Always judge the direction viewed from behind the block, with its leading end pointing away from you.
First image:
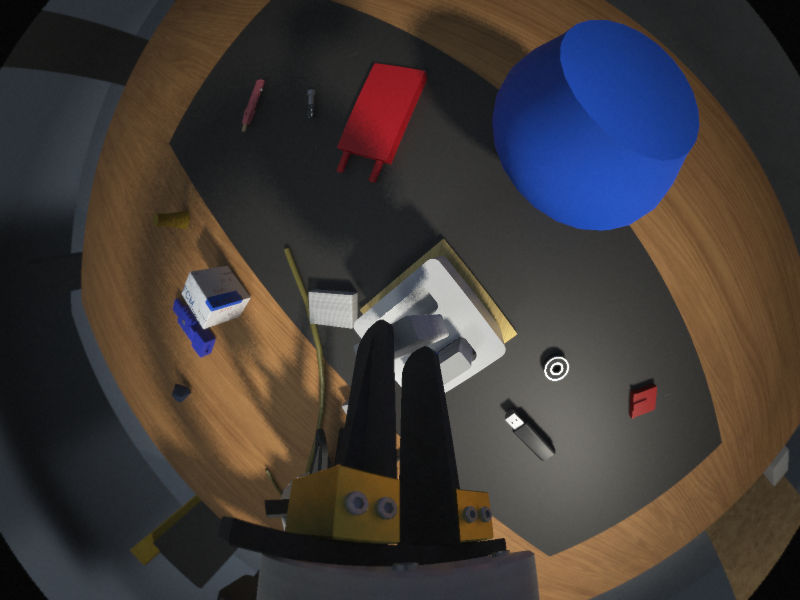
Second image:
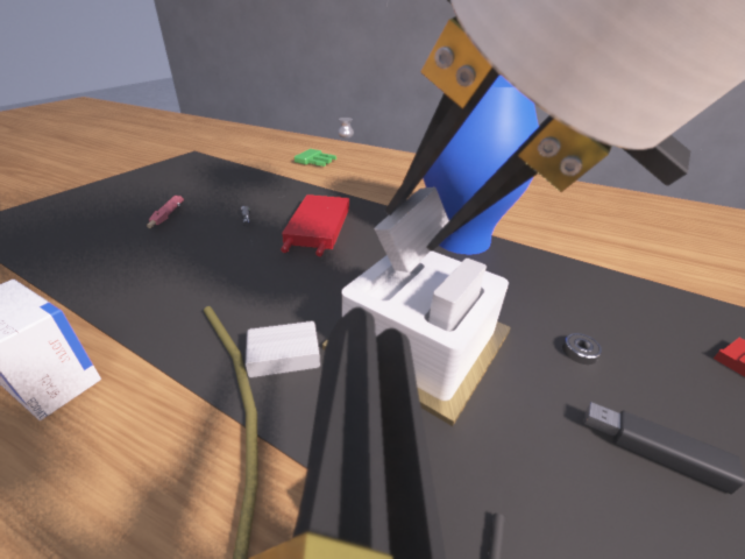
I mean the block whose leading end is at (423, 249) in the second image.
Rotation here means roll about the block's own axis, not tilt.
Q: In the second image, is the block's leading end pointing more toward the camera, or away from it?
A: away

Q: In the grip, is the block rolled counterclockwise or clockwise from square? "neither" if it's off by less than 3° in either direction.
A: clockwise
